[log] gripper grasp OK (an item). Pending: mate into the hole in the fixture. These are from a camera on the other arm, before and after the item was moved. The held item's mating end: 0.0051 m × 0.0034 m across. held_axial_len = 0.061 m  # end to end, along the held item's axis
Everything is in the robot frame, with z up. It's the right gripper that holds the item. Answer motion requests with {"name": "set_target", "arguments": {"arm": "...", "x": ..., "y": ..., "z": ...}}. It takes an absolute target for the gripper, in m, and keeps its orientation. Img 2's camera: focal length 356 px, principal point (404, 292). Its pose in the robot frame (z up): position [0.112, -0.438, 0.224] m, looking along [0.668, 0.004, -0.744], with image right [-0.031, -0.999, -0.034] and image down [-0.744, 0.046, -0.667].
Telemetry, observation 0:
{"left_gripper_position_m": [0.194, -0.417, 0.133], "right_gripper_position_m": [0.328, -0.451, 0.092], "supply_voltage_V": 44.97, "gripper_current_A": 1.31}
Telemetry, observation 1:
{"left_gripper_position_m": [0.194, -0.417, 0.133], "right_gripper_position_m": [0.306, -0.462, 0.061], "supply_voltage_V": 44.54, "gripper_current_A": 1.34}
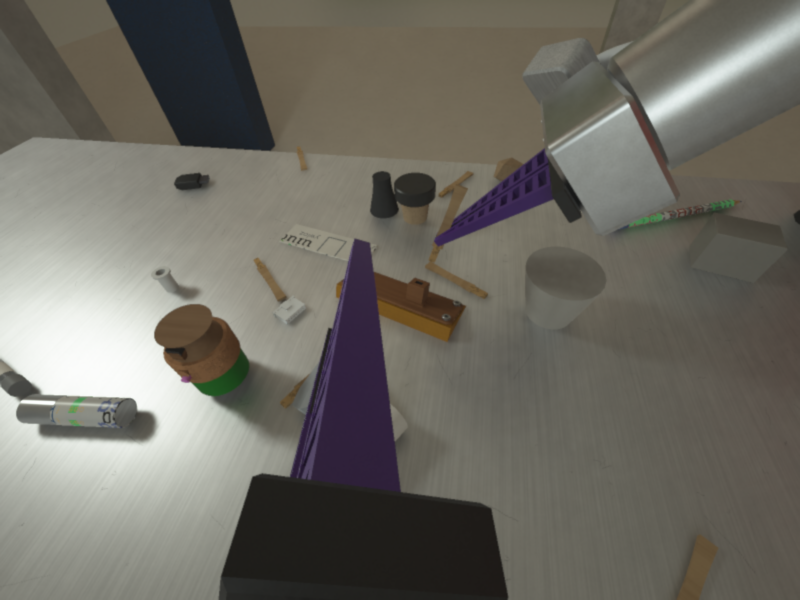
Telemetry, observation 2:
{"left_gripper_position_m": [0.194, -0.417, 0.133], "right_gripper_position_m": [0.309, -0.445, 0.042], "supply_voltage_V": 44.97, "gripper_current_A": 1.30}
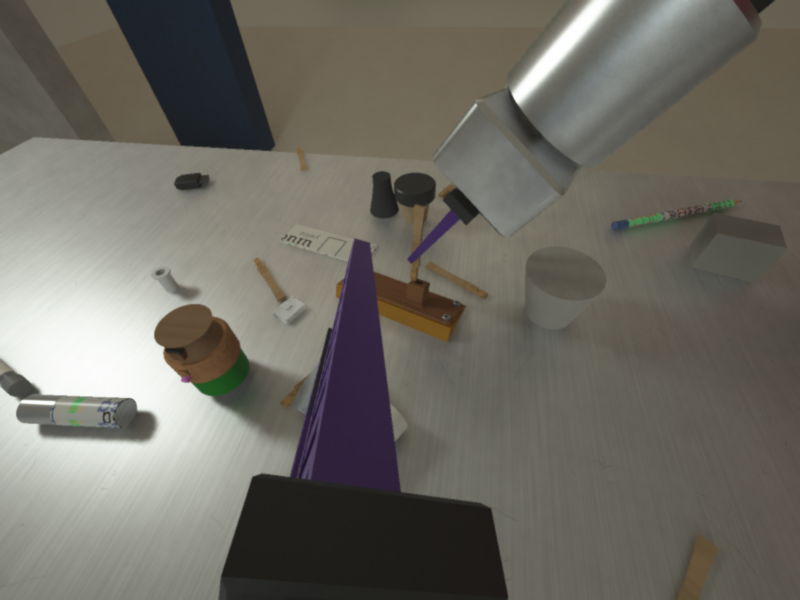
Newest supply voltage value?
44.97 V

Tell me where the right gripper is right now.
[0.309, -0.445, 0.042]

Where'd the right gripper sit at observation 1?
[0.306, -0.462, 0.061]
